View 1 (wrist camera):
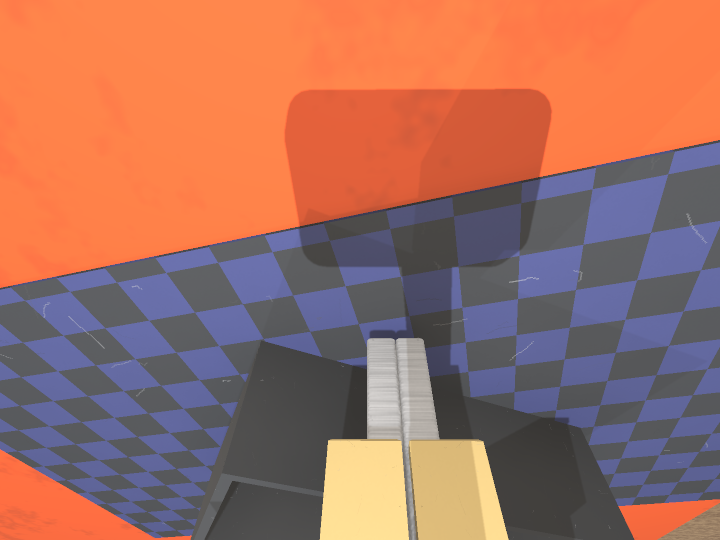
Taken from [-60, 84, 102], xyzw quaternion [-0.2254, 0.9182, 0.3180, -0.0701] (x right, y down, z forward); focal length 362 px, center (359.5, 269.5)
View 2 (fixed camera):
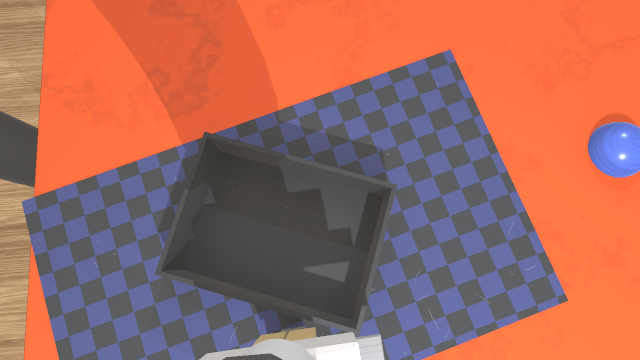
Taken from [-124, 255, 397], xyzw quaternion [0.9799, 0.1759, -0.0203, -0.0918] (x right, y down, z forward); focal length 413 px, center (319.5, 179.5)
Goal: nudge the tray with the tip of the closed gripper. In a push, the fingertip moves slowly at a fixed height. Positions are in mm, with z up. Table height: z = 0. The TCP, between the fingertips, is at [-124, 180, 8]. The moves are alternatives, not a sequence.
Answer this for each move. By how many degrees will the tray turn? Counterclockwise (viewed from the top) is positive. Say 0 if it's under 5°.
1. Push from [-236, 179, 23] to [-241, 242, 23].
-23
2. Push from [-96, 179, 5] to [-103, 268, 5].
34
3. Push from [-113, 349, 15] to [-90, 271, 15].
-34
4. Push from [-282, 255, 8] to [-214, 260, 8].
0
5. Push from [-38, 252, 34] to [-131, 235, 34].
-15
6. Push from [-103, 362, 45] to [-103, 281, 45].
-26
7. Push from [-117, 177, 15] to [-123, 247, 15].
22
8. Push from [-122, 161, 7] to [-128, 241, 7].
23
